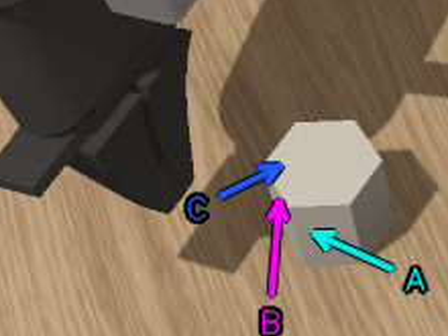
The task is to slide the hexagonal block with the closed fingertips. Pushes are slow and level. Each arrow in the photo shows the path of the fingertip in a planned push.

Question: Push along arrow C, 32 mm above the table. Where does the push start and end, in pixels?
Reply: From (221, 195) to (279, 167)

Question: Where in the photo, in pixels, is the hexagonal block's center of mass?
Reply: (329, 193)

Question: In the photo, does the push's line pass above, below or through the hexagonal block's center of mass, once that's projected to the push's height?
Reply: Above it

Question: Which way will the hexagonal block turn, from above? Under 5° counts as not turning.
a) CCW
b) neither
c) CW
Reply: c
